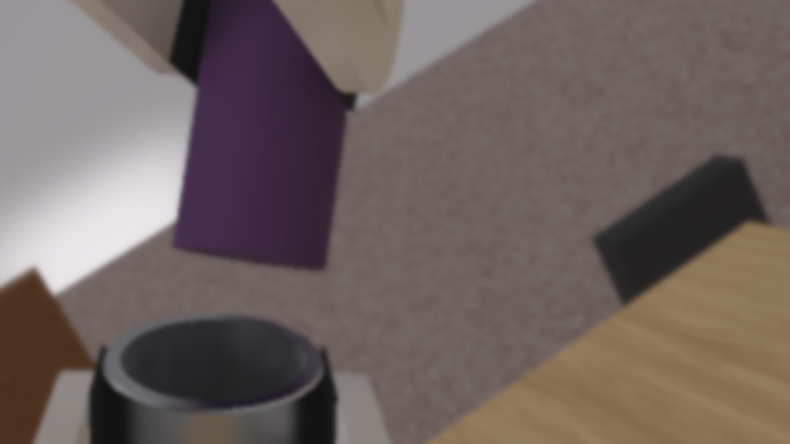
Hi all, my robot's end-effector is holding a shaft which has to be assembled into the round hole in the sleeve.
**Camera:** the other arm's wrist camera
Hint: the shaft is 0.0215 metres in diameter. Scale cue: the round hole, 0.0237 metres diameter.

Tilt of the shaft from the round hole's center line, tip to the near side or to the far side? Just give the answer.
Near side
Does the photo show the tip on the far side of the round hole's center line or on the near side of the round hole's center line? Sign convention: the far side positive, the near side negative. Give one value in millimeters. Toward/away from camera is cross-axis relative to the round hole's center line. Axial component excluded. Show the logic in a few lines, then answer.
Tip at (248, 258), round hole at (213, 357)
Gap along the axis ≈ 8.5 mm
Pushed straight in, it lands at (247, 316)
Its miss has a component of 41.4 px to the far side
Scale that way ≈ 3.13 px/mm
Offset = 41.4 / 3.13 = 13.2 mm
Answer: 13.2
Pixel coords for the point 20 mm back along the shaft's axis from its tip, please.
(269, 117)
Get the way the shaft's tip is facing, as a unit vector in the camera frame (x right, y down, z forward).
[-0.15, 0.98, -0.13]
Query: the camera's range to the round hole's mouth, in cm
13.7 cm
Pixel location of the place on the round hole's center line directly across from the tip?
(213, 295)
